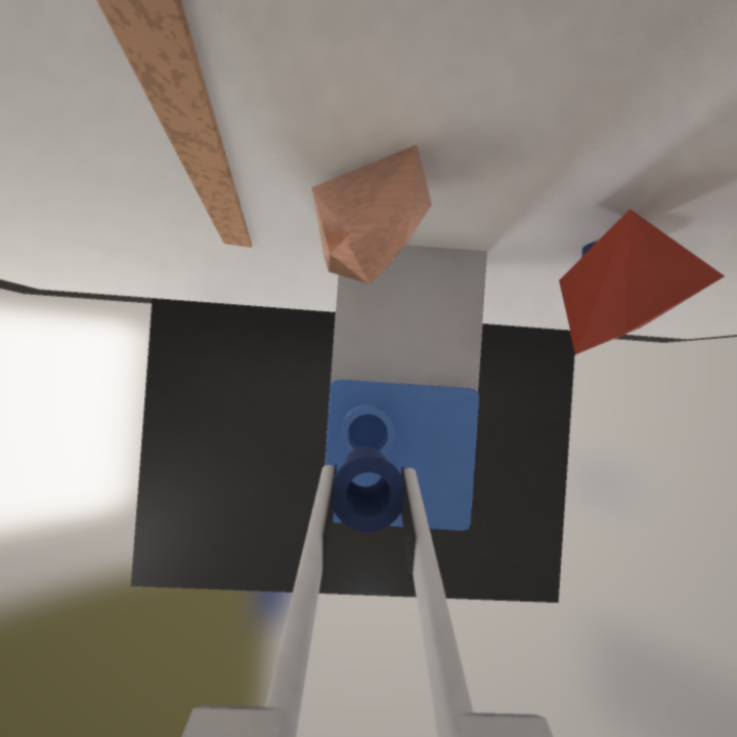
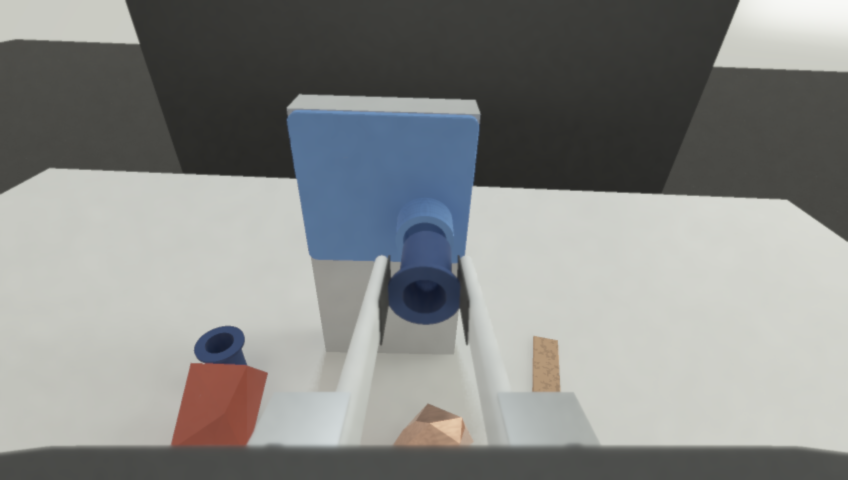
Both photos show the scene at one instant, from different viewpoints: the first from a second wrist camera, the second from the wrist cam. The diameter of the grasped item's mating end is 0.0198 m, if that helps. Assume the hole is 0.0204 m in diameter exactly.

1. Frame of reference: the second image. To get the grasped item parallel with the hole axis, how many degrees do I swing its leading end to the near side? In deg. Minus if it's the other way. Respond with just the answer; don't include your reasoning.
+1.5
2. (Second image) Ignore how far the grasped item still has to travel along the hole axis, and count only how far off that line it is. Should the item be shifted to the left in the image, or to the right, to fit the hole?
It should be shifted to the left.
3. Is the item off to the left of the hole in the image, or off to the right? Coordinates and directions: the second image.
It's off to the right.
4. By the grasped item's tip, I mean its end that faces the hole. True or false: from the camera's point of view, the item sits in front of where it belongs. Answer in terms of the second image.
True
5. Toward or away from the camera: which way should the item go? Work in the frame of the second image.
Away from the camera
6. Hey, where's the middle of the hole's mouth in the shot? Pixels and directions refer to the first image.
(367, 434)
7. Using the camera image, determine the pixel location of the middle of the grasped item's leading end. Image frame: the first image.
(365, 468)
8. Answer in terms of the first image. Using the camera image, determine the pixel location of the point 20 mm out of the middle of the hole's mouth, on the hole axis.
(368, 443)
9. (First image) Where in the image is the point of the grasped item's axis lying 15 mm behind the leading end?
(366, 481)
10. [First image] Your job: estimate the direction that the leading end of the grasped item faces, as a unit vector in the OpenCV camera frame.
[-0.05, -0.02, 1.00]
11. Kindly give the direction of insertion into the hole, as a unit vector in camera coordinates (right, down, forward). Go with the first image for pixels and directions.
[-0.01, 0.00, 1.00]
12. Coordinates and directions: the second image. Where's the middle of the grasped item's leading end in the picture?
(426, 251)
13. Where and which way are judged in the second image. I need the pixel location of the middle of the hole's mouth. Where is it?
(424, 241)
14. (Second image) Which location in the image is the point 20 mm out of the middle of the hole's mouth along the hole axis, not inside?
(424, 267)
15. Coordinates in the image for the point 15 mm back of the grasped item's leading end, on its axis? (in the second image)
(425, 274)
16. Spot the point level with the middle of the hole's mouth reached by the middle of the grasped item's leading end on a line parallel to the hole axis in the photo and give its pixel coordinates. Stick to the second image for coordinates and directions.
(426, 221)
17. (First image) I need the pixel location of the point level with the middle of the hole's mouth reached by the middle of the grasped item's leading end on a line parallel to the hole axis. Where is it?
(365, 455)
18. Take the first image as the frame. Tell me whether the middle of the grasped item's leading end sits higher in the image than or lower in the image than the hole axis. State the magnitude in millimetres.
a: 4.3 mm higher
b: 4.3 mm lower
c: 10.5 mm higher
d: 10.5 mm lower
d
